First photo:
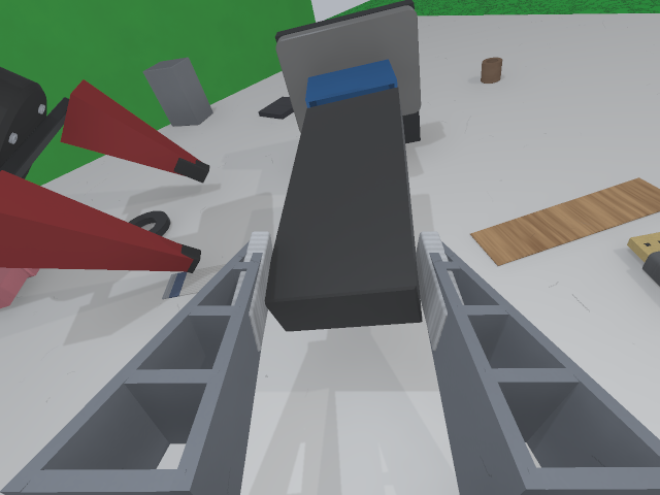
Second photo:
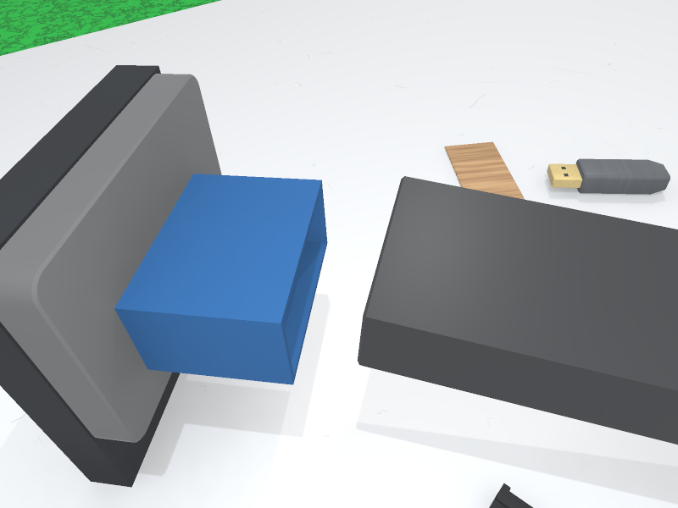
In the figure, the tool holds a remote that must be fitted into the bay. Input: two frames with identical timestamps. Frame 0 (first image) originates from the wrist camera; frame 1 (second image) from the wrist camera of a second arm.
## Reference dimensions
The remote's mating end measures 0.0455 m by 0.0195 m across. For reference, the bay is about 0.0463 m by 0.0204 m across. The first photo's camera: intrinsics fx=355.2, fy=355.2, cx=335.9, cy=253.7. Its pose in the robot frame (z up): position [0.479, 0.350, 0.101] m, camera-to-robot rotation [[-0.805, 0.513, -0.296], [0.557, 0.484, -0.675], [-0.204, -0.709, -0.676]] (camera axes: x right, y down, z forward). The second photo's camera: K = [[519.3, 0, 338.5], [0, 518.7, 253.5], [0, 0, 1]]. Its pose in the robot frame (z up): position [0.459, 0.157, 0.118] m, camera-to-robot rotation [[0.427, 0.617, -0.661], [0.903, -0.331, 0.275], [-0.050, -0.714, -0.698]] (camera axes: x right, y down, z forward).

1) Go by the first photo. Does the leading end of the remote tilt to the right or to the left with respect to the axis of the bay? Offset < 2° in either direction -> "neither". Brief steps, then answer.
Leading end at (355, 115)
50 mm back along its center line: (351, 178)
If it were straight, that would be at (362, 165)
The difference has a component of 12.3 px to the left
At about 2.45 px/mm, that's 12.3 / 2.45 = 5.0 mm
Its tail end leans asin(5.0 / 50) = 6° that way, so its leading end points to the right
So: Right
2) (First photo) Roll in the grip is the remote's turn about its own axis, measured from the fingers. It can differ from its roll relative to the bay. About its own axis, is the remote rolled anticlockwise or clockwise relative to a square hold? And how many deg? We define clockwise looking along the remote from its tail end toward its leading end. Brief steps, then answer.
Across its leading end, its midline runs from (314, 124) to (399, 106)
Square in the fingers, that would run from (312, 114) to (399, 117)
So it's rolled about 16° anticlockwise
So: Anticlockwise, 16°
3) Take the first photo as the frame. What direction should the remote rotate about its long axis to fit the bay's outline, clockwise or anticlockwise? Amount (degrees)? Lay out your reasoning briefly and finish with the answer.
Across its leading end, its midline runs from (314, 124) to (399, 106)
Matched to the bay, that would run from (313, 122) to (399, 108)
So it's rolled about 3° anticlockwise
So: Clockwise, 3°
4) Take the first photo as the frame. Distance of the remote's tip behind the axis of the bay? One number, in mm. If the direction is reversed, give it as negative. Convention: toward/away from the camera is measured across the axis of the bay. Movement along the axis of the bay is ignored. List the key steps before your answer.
The first photo: leading end at (355, 115), bay at (354, 111)
The second photo: leading end at (380, 264), bay at (308, 275)
Let g be the gap along the axis, d the offset away from the first photo's camera, and s the offset to the right in the first photo
s ≈ 0.5 mm
In the first photo it looks 2.1 mm out along the axis: 0.37 g + 0.93 d = 2.1
In the second photo it looks 17.3 mm out along the axis: 0.98 g + 0.14 d + 0.14 s = 17.3
Solving: g = 18.3 mm, d = -5.0 mm
So: -5.0
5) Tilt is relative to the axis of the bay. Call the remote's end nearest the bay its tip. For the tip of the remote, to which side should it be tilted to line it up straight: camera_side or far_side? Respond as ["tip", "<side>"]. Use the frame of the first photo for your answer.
["tip", "far_side"]
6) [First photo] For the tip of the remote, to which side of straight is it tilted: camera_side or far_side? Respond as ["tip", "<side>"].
["tip", "camera_side"]
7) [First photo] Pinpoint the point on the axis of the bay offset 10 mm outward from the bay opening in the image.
(355, 119)
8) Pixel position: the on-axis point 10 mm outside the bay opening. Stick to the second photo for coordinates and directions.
(347, 278)
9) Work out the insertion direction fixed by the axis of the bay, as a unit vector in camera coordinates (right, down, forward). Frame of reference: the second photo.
[-0.99, -0.07, 0.14]
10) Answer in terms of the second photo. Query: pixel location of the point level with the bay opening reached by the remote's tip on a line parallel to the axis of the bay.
(307, 259)
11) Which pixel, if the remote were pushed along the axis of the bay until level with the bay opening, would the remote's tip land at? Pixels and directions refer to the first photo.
(353, 102)
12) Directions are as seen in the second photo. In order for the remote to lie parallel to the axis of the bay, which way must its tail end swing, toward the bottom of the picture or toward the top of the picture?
Up
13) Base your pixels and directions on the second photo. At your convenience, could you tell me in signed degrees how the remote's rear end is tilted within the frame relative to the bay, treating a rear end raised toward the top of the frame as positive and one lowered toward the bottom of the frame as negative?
-8°
